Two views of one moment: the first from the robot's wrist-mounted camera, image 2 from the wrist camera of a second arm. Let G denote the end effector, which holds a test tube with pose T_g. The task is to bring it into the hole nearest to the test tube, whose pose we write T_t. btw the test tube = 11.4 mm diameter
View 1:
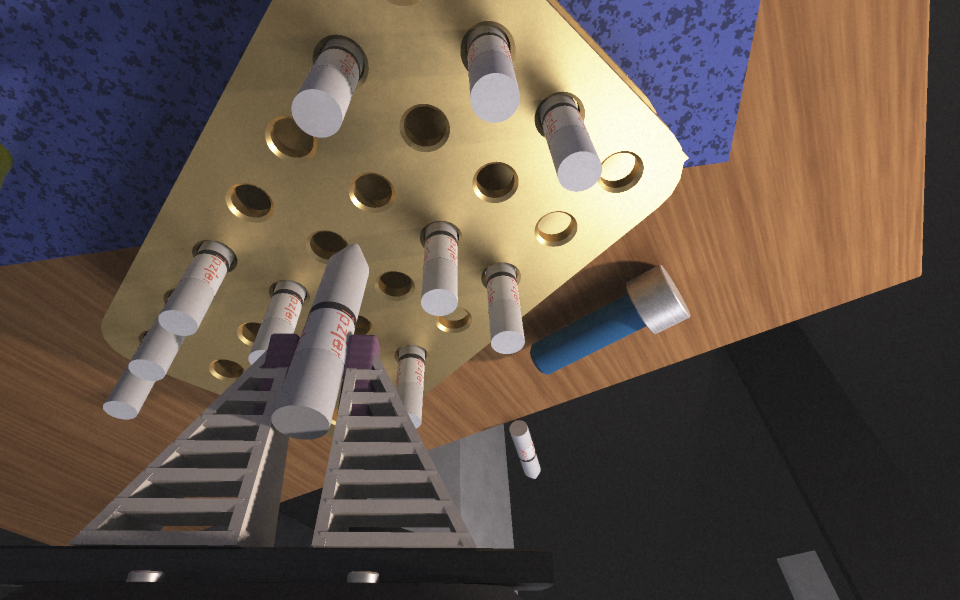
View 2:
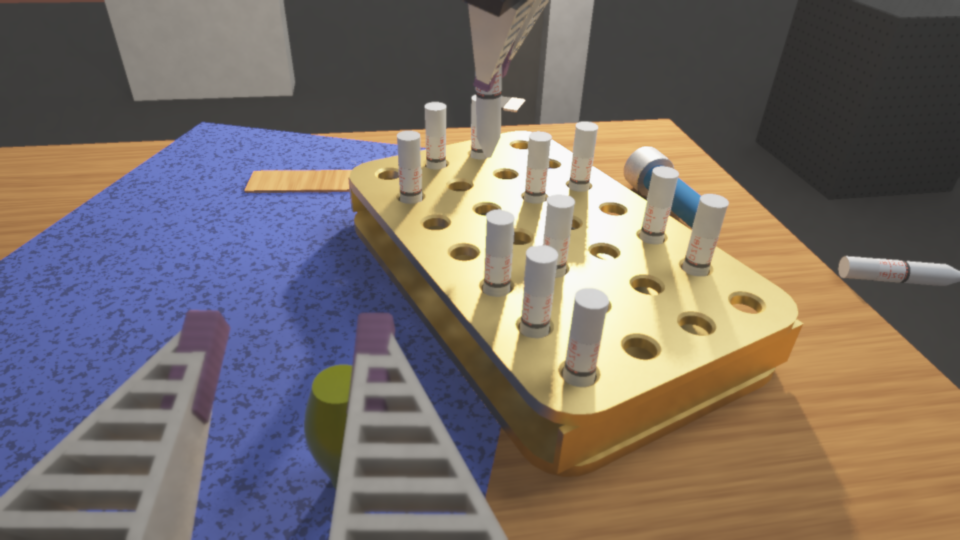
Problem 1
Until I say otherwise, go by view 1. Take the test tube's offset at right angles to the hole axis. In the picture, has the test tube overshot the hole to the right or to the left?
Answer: It has overshot to the left.
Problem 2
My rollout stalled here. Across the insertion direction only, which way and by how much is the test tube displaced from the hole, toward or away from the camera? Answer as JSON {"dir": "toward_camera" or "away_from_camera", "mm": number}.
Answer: {"dir": "away_from_camera", "mm": 0.8}
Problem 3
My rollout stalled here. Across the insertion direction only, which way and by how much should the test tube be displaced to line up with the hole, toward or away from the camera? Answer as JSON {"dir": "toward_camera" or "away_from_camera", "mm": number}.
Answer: {"dir": "toward_camera", "mm": 0.8}
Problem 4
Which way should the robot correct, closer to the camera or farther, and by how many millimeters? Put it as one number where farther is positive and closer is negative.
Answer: -0.8 mm
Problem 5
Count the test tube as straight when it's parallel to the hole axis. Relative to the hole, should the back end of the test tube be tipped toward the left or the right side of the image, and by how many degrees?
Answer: Toward the right side, 2 degrees
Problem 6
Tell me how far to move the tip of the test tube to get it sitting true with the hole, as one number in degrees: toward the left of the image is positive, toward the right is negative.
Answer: 2°
